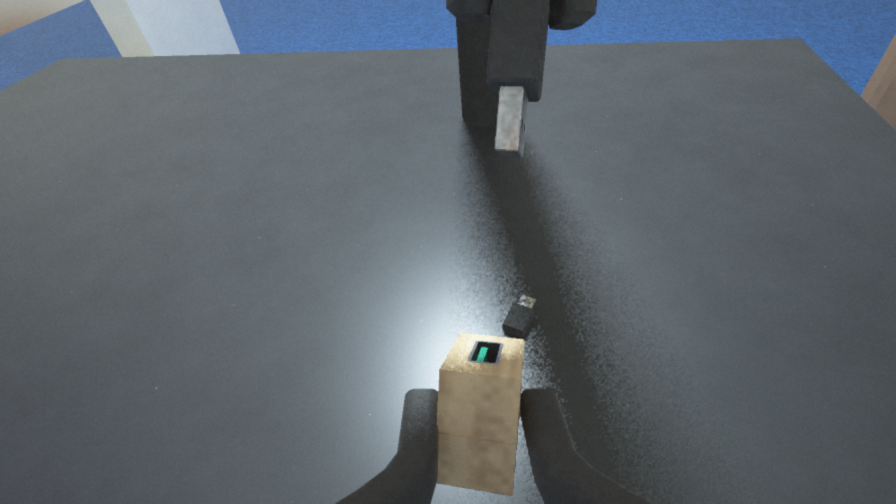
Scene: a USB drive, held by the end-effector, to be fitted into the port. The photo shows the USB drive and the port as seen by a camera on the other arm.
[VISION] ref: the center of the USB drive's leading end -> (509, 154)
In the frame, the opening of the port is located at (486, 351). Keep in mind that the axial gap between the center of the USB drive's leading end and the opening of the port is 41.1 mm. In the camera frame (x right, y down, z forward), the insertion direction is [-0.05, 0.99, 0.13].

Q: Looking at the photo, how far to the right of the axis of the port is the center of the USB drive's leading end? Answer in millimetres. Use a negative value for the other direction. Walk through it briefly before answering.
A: Leading end at (509, 154), port at (486, 351)
Gap along the axis ≈ 41.1 mm
Pushed straight in, it lands at (497, 349)
Its miss has a component of 10.7 px to the right
Scale that way ≈ 4.74 px/mm
Offset = 10.7 / 4.74 = 2.3 mm
Answer: 2.3
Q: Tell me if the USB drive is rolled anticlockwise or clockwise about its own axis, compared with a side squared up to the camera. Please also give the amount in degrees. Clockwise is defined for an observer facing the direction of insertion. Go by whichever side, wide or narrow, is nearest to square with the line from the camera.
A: Clockwise, 7°
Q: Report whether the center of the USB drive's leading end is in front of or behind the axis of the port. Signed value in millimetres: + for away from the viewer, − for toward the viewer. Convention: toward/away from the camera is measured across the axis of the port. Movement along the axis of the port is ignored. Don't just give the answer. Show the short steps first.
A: Leading end at (509, 154), port at (486, 351)
Gap along the axis ≈ 41.1 mm
Pushed straight in, it lands at (497, 349)
Its miss has a component of 2.7 px away from the viewer
Scale that way ≈ 1.59 px/mm
Offset = 2.7 / 1.59 = 1.7 mm
Answer: 1.7
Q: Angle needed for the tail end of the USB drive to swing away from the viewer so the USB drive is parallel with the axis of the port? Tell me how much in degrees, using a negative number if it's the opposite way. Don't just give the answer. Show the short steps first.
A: Leading end at (509, 154)
20 mm back along its center line: (519, 50)
If it were straight, that would be at (515, 50)
The difference has a component of 0.3 px away from the viewer
At about 1.61 px/mm, that's 0.3 / 1.61 = 0.2 mm
Its tail end leans asin(0.2 / 20) = 1° that way, so its leading end points toward the viewer
Answer: -1
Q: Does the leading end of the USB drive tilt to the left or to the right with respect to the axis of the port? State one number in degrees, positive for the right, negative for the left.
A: -2
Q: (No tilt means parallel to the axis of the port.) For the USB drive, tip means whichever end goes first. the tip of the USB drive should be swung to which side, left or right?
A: right
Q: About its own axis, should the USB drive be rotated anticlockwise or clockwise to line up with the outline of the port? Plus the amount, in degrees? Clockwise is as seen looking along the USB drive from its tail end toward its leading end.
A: Anticlockwise, 3°
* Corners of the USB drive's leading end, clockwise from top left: (494, 149), (517, 151), (523, 157), (502, 156)
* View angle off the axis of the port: 71°
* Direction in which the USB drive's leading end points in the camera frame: [-0.08, 0.99, 0.12]
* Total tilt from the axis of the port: 2°
